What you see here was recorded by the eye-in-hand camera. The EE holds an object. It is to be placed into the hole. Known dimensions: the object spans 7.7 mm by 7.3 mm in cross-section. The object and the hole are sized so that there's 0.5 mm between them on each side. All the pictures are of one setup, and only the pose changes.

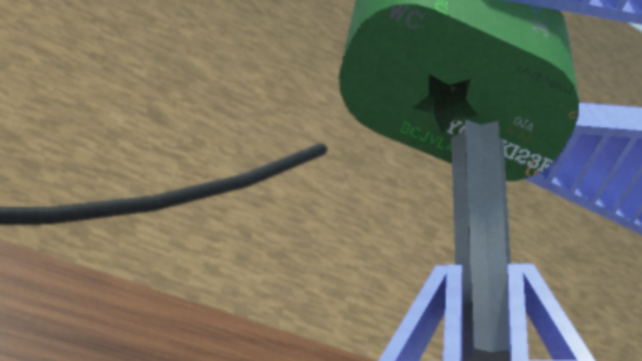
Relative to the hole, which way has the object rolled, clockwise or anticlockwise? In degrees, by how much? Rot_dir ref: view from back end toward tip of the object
0°
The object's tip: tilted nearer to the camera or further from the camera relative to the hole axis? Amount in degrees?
24° nearer
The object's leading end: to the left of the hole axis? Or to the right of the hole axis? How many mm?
4.7 mm right
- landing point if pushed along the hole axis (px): (478, 127)

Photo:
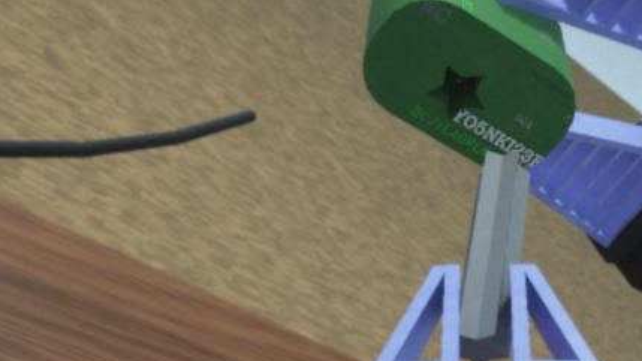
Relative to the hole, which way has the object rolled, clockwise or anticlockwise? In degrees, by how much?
22° anticlockwise
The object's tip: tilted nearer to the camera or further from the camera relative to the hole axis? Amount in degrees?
9° nearer
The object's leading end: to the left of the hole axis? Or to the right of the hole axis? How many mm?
6.4 mm right
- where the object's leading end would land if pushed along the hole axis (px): (499, 116)

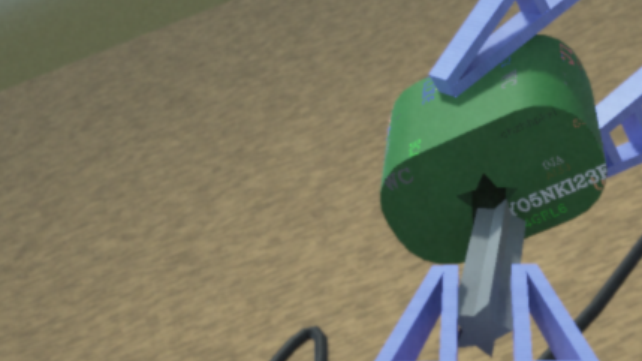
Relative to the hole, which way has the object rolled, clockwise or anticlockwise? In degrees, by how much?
23° clockwise
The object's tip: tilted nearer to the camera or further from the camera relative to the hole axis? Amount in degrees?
12° further
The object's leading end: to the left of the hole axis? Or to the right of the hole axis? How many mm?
1.7 mm right
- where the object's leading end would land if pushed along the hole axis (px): (499, 218)

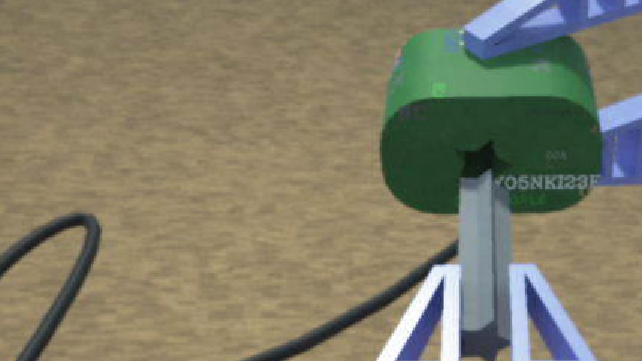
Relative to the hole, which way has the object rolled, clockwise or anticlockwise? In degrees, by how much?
0°
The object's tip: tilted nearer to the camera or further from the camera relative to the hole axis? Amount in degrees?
0°
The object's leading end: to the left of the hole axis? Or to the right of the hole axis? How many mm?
0.0 mm
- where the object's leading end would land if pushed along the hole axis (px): (482, 166)

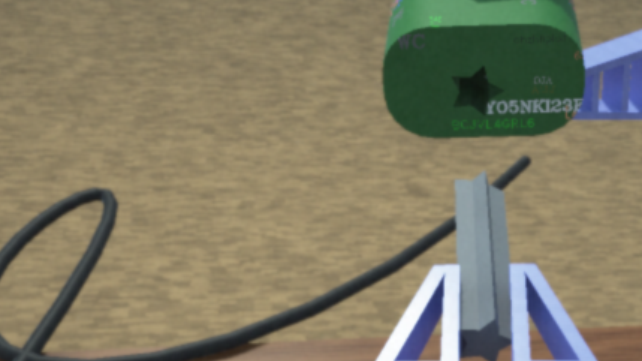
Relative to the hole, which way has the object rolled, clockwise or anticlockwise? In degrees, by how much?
1° clockwise
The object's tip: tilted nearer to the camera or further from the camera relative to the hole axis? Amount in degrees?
1° further
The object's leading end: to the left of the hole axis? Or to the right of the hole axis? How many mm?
0.2 mm right
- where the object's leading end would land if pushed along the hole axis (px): (476, 101)

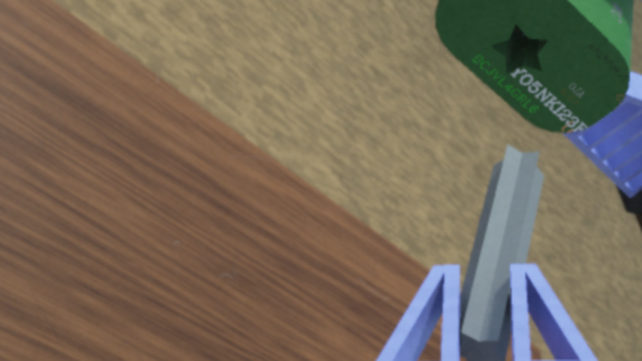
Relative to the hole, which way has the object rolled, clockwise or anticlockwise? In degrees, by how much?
18° anticlockwise
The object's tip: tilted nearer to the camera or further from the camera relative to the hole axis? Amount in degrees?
4° nearer
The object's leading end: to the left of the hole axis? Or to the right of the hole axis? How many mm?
2.7 mm right
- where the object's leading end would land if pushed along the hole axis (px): (535, 66)

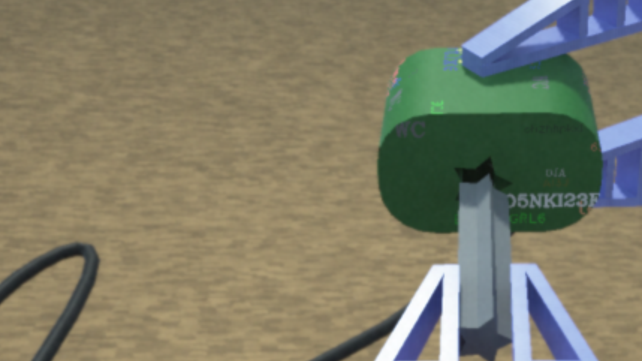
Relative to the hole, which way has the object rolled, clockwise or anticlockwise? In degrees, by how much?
0°
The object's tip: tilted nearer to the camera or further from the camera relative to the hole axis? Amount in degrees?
0°
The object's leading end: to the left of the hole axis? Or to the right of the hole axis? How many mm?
0.1 mm right
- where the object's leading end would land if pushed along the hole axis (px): (481, 183)
